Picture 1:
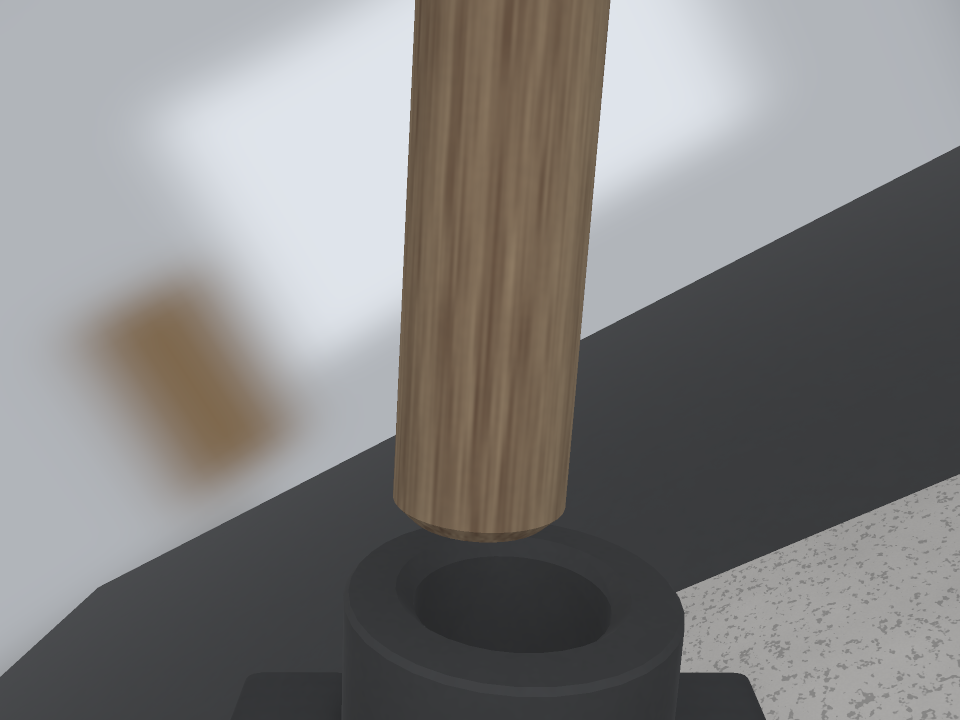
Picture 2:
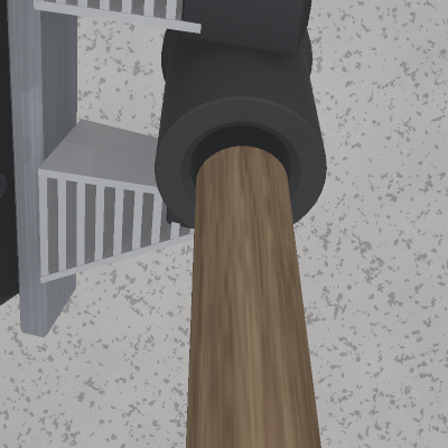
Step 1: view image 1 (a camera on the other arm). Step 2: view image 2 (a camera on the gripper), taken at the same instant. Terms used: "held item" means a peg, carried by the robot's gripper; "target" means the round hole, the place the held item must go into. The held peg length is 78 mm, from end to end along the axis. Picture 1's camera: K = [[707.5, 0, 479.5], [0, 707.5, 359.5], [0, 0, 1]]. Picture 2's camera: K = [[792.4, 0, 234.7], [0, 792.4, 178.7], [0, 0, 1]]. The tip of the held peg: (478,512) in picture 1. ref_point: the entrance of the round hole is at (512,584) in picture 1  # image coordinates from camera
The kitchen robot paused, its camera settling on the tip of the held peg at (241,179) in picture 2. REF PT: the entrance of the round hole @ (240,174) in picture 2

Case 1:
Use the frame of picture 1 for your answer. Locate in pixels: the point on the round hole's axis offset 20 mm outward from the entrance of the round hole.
(527,341)

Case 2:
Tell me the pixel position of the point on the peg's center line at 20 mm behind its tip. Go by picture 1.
(495,258)

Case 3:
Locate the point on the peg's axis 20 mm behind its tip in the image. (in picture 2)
(245,269)

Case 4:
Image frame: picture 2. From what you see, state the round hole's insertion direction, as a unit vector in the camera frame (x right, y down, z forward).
[-0.01, -0.56, 0.83]

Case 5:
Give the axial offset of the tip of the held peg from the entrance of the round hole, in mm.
6.2

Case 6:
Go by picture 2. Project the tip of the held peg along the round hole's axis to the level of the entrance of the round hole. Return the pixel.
(240,157)

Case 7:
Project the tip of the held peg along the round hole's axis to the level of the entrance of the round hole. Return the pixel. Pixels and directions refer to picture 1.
(474,585)

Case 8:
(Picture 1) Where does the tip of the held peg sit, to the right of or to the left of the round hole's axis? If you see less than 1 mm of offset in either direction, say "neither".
left

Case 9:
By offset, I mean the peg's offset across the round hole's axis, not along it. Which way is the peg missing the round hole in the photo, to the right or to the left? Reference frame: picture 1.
It's missing it to the left.

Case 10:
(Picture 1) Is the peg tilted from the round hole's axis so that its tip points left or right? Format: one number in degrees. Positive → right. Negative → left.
-1

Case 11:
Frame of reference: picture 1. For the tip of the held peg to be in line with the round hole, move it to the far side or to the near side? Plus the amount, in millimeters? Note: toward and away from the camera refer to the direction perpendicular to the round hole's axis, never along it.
0.5 mm to the far side

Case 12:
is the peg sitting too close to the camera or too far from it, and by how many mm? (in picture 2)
too close to the camera, 3.1 mm

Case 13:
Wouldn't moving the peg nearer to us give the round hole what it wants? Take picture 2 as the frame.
No
